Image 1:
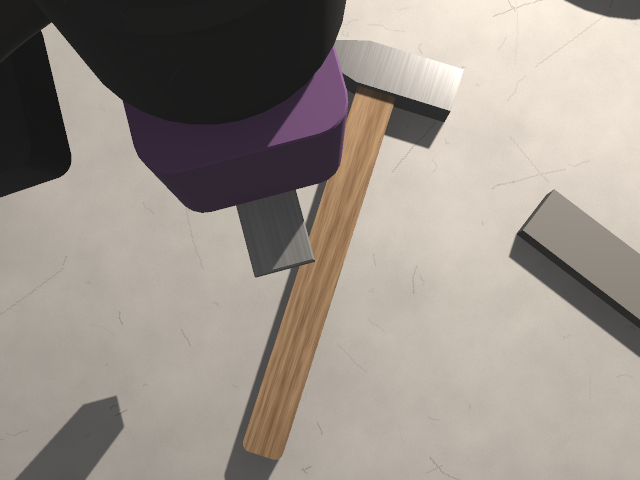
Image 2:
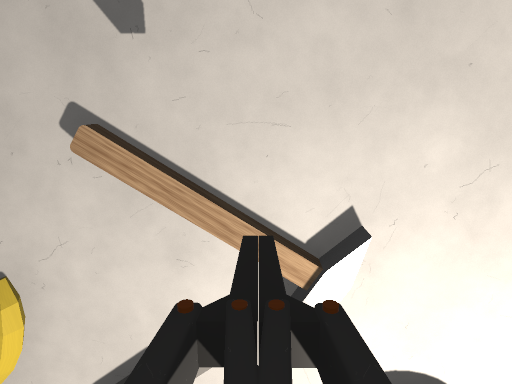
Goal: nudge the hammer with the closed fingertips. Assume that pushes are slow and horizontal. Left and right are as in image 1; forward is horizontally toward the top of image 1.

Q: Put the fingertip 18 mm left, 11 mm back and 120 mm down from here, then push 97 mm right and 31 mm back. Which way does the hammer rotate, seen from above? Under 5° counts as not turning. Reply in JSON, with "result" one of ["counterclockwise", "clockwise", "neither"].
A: {"result": "counterclockwise"}
